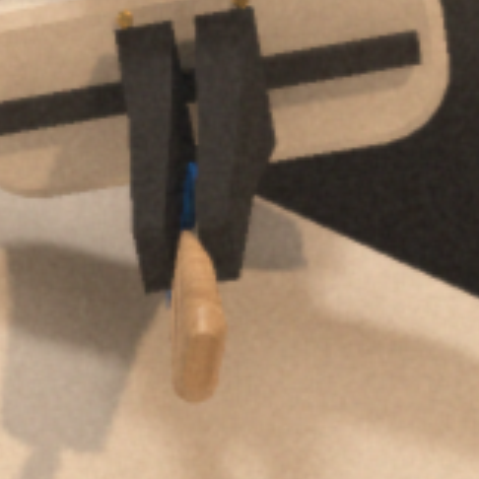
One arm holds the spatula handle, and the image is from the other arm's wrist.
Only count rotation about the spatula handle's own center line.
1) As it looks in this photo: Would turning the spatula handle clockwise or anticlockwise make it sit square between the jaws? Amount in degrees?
20.3 degrees anticlockwise
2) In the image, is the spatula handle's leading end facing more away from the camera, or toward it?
toward
